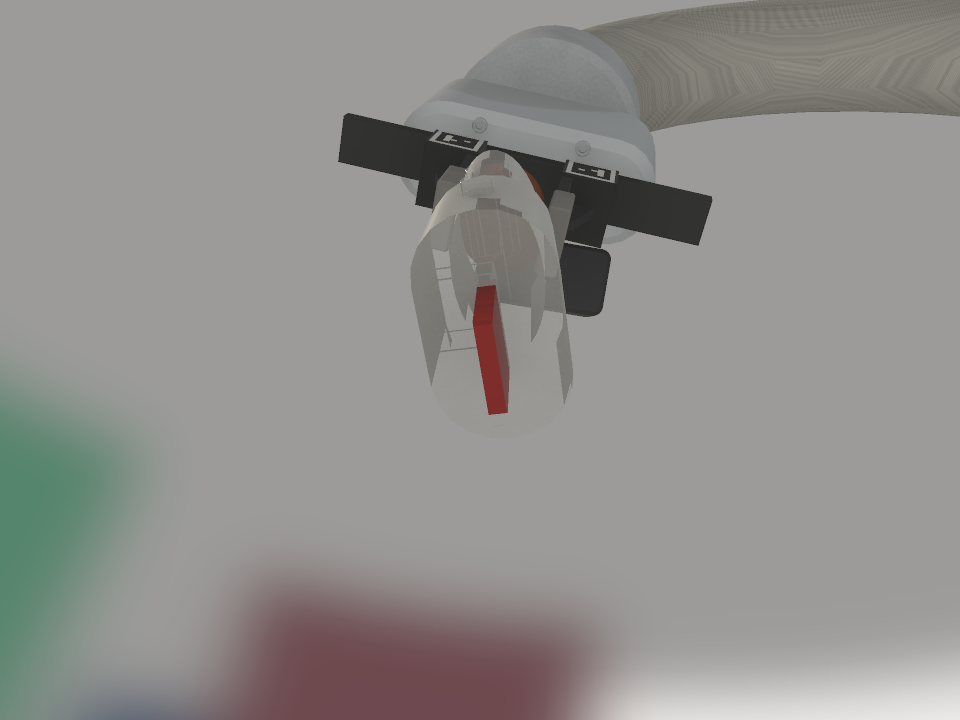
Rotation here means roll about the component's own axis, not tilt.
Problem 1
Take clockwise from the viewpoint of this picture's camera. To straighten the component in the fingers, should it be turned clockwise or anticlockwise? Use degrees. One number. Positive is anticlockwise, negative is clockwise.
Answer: -19

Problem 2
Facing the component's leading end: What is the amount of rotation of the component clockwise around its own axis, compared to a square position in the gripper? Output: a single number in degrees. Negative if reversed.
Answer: -19
